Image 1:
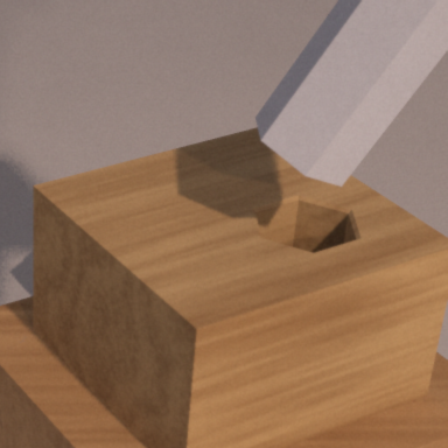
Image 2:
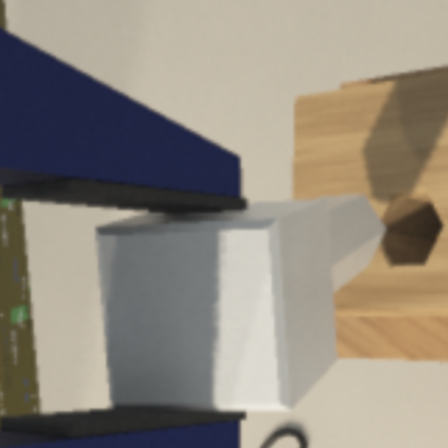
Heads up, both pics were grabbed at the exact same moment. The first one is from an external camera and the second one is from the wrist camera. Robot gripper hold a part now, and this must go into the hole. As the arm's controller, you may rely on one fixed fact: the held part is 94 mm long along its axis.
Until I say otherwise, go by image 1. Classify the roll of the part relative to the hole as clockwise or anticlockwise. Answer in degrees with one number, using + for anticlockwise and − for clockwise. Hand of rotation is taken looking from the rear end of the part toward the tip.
-1

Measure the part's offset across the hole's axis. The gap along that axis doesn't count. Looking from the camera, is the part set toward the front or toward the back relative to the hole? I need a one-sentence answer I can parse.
It is set toward the front.

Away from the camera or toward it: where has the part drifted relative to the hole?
Toward it

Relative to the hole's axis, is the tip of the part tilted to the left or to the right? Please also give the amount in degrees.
29° left

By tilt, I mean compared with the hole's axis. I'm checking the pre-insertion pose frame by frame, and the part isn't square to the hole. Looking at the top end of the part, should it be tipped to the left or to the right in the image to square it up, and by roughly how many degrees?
To the left, about 29°

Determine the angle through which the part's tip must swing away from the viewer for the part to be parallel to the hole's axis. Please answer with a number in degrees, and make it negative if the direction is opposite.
8

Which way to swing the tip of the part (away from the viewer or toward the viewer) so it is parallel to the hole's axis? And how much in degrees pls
8° away

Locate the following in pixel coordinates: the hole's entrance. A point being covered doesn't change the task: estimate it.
(305, 223)

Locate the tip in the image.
(298, 151)

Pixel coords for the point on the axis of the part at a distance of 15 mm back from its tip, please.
(364, 61)

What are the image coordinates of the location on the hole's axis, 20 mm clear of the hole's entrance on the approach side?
(323, 95)

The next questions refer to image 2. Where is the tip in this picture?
(345, 231)

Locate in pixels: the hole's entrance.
(407, 227)

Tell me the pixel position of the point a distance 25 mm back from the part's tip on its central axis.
(317, 246)

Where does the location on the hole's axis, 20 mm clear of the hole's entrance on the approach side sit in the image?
(343, 216)

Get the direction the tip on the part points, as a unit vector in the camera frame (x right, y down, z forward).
[0.24, -0.16, 0.96]

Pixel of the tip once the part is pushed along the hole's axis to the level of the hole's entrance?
(387, 238)

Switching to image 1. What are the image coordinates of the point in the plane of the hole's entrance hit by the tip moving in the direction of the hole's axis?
(287, 236)

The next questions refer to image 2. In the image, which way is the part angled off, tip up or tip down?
Tip up

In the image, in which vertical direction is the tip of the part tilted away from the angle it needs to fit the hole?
Up
